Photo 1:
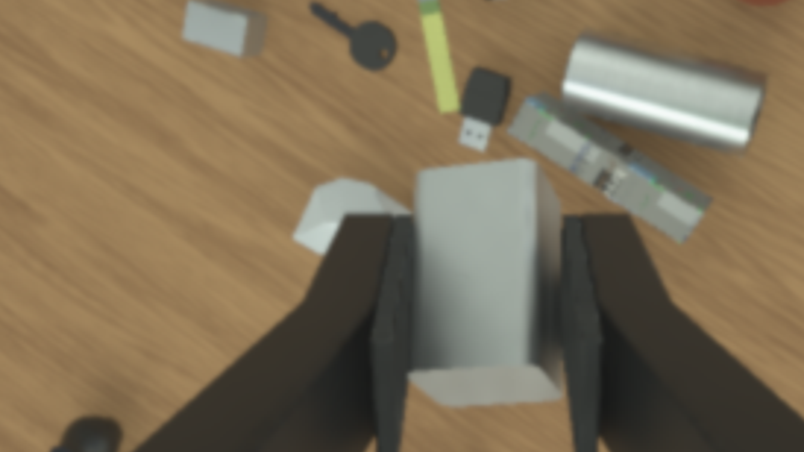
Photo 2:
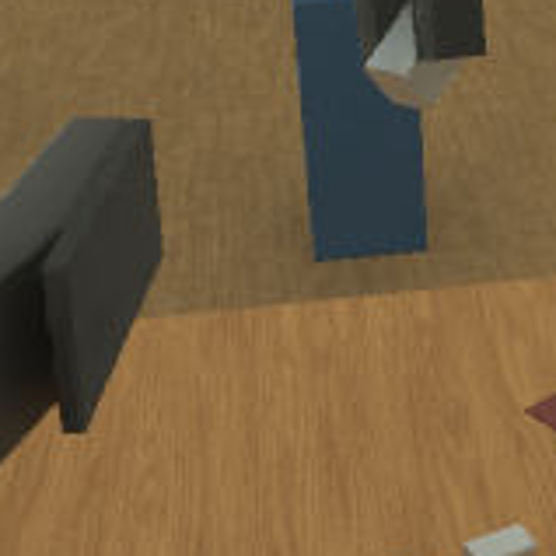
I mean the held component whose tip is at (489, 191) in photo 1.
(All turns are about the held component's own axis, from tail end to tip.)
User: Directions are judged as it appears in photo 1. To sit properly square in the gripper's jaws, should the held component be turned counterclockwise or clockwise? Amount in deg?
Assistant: 16° clockwise
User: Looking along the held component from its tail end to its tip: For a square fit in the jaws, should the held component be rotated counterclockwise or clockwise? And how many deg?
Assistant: 16° clockwise
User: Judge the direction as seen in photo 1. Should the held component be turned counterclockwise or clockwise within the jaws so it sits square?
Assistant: Clockwise
